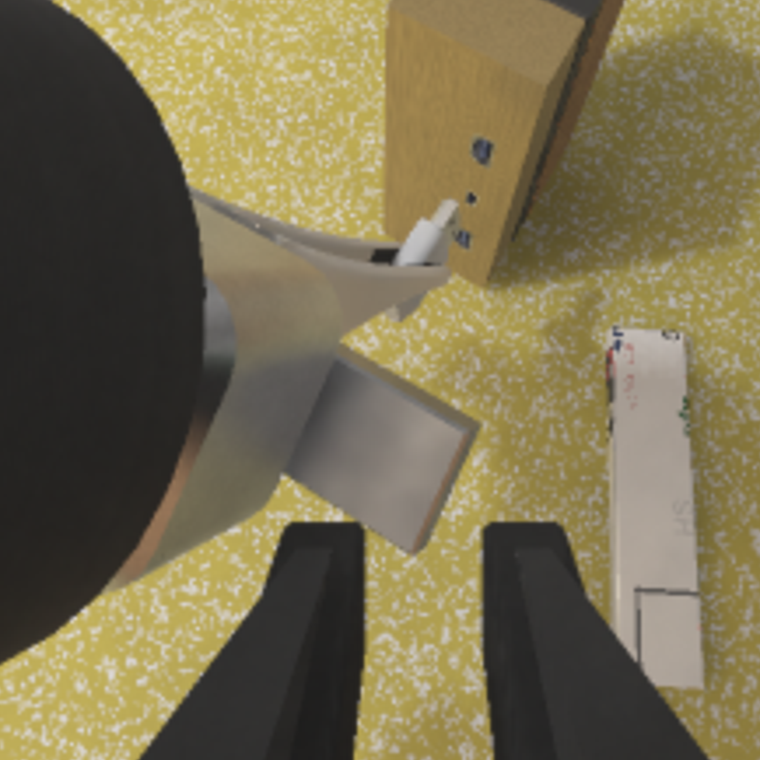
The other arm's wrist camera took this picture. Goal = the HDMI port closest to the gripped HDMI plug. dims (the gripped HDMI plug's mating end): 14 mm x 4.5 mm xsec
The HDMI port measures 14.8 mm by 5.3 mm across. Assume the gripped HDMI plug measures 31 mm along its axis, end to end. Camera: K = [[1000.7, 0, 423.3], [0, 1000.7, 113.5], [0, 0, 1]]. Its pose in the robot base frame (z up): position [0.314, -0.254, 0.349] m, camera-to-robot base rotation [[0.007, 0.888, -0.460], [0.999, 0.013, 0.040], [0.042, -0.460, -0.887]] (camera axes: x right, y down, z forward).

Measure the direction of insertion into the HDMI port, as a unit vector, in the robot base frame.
[-0.87, 0.50, 0.00]
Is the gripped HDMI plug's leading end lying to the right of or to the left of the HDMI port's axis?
right
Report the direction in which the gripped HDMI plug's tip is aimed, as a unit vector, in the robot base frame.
[-0.85, 0.52, -0.02]
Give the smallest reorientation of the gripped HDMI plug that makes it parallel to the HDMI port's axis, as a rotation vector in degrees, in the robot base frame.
[1, 1, 2]
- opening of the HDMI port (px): (481, 150)
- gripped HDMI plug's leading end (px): (453, 211)
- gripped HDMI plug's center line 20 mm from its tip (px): (412, 273)
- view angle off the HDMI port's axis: 65°
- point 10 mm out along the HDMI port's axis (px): (463, 180)
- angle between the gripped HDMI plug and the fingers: 60°
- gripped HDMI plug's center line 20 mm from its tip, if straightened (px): (414, 275)
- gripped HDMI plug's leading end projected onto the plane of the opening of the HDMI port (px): (485, 157)
